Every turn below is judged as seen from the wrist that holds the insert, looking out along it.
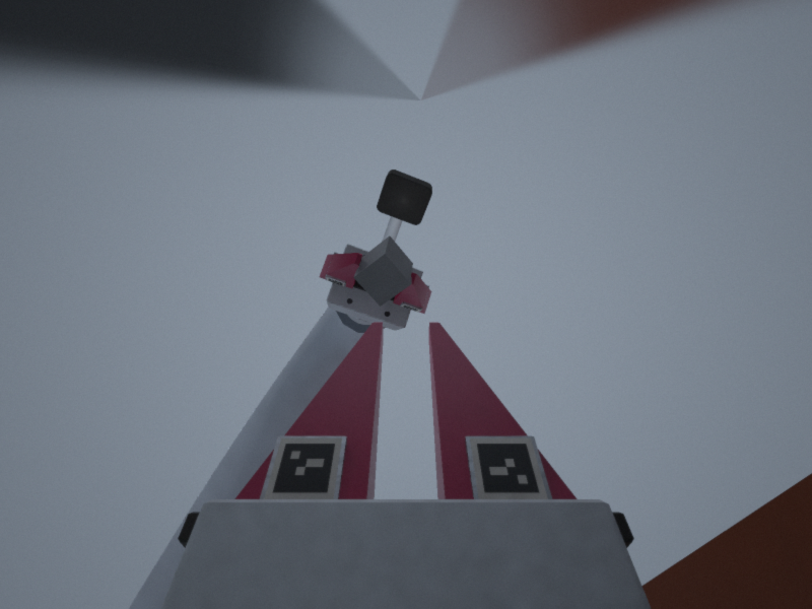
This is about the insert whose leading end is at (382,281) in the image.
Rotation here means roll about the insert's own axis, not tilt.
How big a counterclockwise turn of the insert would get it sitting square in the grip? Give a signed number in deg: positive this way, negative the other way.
-31
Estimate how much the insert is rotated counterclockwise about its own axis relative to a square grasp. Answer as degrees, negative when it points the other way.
31
